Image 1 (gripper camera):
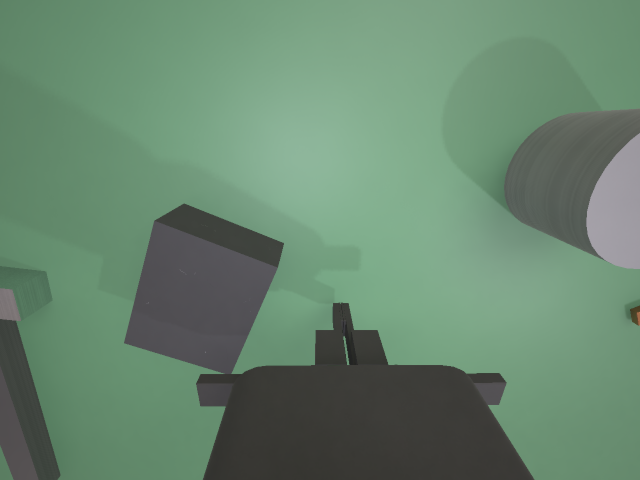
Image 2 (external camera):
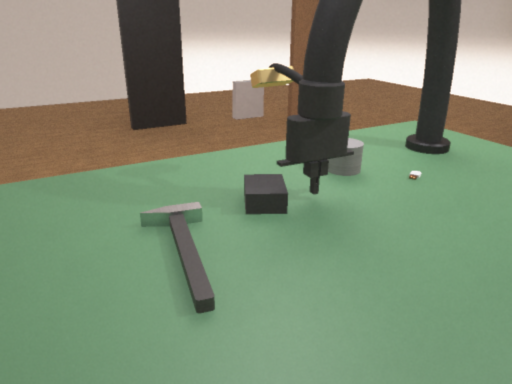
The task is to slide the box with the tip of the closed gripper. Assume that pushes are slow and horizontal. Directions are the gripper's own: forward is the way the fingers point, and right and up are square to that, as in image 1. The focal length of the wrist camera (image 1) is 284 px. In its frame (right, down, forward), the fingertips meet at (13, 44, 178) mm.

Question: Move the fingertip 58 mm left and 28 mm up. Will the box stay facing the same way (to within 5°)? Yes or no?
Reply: No
